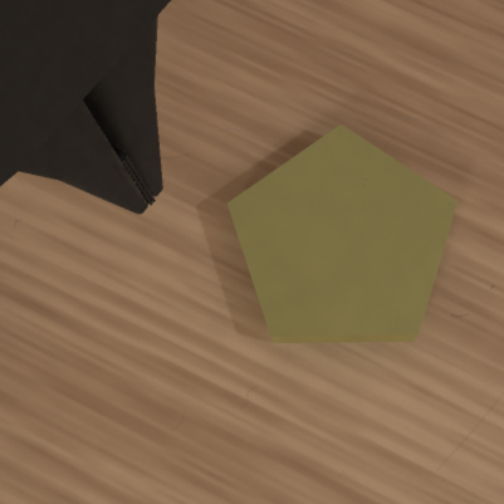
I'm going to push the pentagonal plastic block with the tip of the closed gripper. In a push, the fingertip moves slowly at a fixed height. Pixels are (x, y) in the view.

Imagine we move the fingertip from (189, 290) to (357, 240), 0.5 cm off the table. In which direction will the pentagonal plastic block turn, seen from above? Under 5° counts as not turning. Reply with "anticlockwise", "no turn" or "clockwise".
no turn
